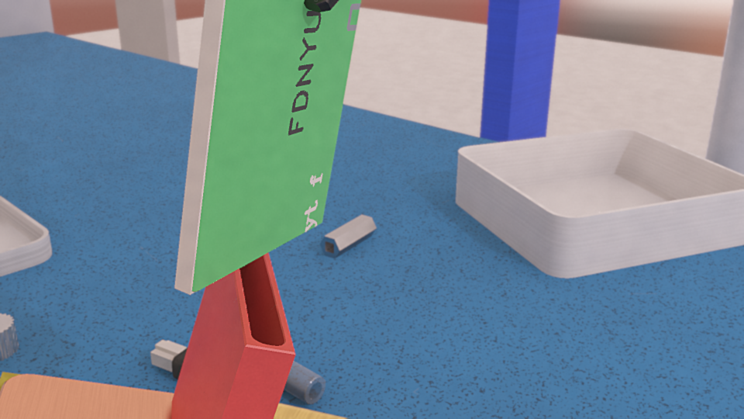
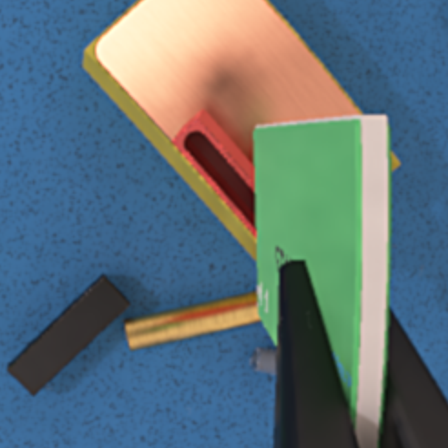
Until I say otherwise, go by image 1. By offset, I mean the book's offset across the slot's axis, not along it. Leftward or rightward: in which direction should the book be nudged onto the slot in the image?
Rightward

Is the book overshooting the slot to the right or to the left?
left

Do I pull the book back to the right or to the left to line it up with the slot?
right

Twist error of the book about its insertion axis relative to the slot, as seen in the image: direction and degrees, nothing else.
clockwise 39°

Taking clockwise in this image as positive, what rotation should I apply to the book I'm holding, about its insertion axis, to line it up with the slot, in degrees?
-39°

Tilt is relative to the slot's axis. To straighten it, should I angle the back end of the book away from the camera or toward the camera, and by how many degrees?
Away from the camera, 2 degrees

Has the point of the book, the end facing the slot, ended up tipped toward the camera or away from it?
Away from it

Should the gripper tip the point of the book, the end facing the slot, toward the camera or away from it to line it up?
Toward the camera

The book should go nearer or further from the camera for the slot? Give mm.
Nearer, 5.5 mm.

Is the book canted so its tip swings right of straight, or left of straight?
Right
